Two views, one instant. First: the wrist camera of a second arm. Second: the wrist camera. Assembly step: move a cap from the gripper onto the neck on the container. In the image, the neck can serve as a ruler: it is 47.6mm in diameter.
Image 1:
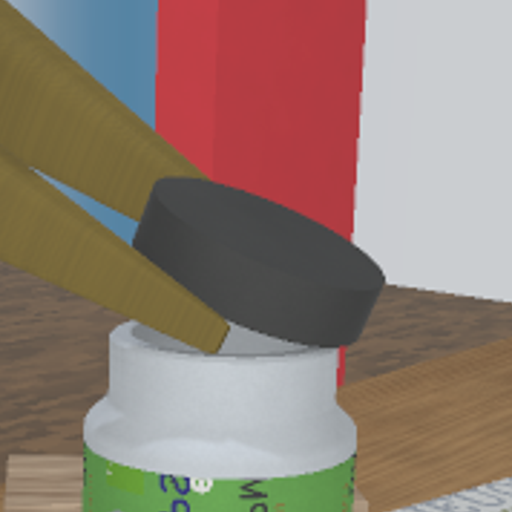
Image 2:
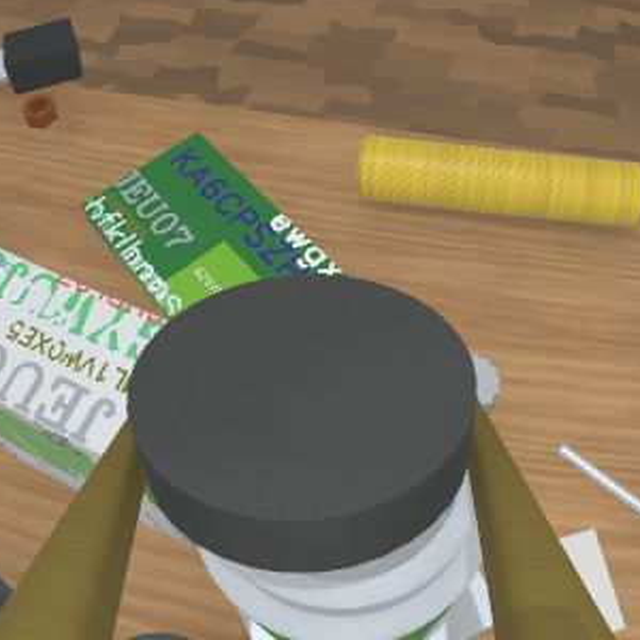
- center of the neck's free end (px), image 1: (224, 334)
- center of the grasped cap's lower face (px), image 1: (247, 287)
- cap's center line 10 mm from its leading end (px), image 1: (265, 244)
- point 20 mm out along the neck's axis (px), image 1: (228, 237)
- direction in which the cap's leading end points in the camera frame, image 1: [-0.38, 0.85, 0.36]
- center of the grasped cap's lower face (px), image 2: (305, 436)
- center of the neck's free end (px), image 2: (340, 468)
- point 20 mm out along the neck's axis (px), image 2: (337, 426)
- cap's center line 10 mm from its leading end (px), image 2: (301, 393)
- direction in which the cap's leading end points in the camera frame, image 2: [0.03, 0.90, 0.44]
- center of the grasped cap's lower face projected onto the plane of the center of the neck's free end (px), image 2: (309, 455)
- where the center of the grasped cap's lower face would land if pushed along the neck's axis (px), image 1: (245, 331)
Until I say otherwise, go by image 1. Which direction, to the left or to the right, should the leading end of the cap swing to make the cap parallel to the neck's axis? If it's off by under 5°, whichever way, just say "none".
right
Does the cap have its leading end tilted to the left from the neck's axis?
yes
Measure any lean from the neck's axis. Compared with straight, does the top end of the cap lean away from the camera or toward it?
toward
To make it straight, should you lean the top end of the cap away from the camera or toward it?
away
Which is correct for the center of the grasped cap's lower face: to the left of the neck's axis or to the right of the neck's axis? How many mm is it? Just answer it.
right, 4.3 mm
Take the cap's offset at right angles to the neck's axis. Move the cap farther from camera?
No
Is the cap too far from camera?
Yes
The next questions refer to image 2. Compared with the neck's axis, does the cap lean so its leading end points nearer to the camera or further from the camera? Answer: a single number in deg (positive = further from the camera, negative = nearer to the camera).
-21
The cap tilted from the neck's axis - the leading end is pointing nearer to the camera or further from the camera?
nearer
